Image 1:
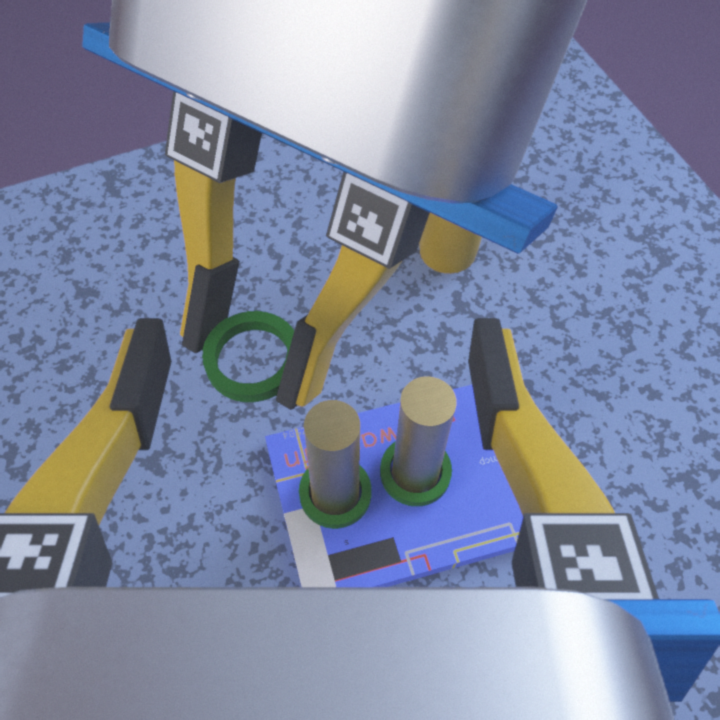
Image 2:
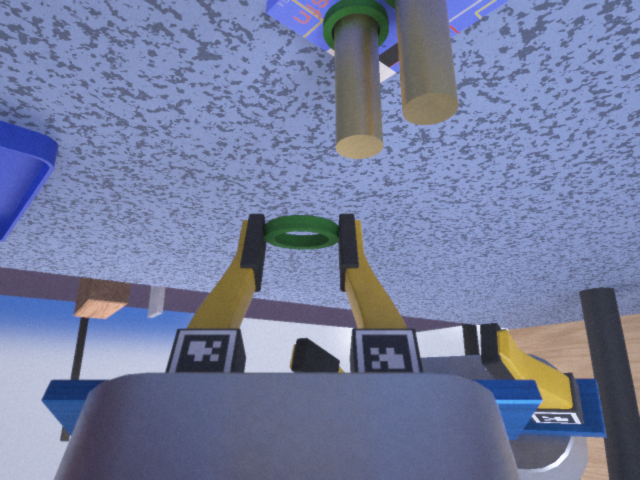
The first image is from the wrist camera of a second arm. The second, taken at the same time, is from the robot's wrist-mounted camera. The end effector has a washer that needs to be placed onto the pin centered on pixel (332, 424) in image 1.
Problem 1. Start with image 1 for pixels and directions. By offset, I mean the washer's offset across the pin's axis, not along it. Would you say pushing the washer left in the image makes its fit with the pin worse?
Yes

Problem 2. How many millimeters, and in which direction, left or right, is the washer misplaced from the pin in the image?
20 mm, left

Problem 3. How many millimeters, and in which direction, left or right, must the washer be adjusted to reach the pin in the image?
20 mm, right

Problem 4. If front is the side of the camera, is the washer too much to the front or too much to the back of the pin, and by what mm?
Too much to the back, 9 mm.

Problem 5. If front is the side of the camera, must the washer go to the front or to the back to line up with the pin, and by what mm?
To the front, 9 mm.

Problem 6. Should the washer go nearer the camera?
Yes

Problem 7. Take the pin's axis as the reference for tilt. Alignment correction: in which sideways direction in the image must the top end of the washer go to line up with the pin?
Right

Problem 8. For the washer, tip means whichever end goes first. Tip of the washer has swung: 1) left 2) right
2
